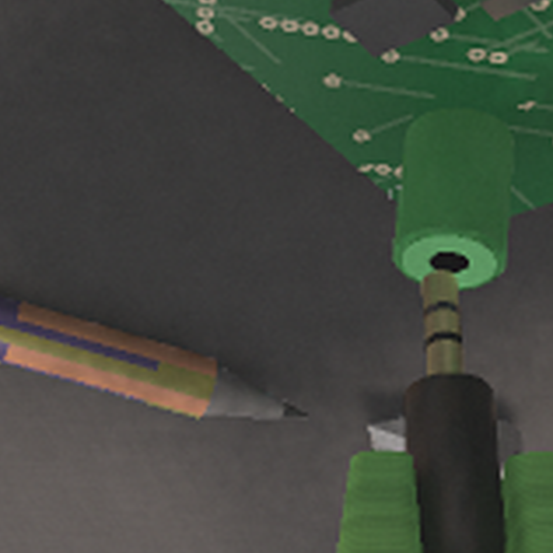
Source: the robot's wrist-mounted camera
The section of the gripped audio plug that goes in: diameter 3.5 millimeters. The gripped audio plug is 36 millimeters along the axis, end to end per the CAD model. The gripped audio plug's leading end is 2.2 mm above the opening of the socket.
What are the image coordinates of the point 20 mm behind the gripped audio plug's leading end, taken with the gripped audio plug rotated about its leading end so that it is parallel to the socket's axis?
(423, 459)

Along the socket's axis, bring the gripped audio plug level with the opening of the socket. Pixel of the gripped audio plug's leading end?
(440, 258)

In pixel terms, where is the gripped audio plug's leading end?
(439, 277)

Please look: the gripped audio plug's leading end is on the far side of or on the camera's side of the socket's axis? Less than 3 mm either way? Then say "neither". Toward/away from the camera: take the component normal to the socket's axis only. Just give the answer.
neither

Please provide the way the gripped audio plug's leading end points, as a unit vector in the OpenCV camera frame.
[0.01, -0.83, 0.55]

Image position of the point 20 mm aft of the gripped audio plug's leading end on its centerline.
(451, 452)

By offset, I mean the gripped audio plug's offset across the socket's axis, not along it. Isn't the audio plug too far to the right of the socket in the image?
No

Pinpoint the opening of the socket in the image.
(449, 262)

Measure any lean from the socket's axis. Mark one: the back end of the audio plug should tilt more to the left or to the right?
left

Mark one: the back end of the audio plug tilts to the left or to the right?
right

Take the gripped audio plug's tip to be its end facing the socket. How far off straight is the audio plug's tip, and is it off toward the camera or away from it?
4°, away from the camera
